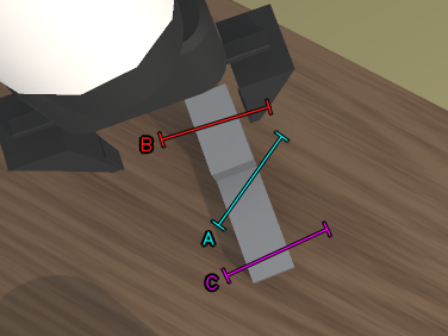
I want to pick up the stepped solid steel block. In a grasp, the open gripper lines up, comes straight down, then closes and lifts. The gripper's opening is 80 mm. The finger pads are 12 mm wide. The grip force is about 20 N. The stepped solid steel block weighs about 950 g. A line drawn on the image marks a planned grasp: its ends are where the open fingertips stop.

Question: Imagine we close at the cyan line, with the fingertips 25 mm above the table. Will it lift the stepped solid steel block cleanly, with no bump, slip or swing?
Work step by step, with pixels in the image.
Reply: Open fingertips: (218, 225) and (281, 136)
Way in: clear.
The fingers overlap it by 18 mm from their tips.
They only catch its edge, so the first finger pushes it aside.
Answer: No.
